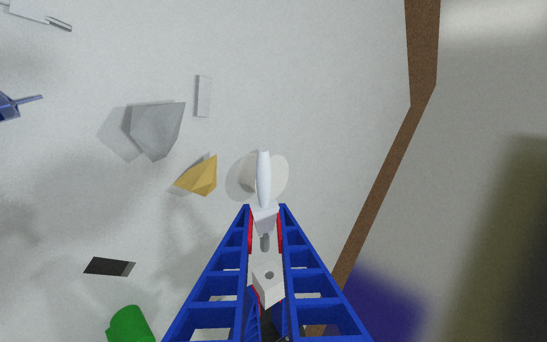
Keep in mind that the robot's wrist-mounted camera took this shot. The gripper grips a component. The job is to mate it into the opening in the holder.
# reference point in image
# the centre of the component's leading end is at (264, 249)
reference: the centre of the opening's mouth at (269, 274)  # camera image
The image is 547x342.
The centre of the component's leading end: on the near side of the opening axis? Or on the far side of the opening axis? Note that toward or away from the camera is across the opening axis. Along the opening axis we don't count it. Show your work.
Tip at (264, 249), opening at (269, 274)
Gap along the axis ≈ 21.9 mm
Pushed straight in, it lands at (265, 269)
Its miss has a component of 5.1 px to the far side
Scale that way ≈ 1.3 px/mm
Offset = 5.1 / 1.3 = 3.9 mm
Answer: far side
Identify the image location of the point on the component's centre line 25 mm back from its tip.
(264, 222)
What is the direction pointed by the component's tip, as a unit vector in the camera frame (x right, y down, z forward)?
[0.00, 0.84, 0.54]
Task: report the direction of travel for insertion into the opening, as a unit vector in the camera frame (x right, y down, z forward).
[0.00, 0.84, 0.54]
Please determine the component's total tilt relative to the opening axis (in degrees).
0
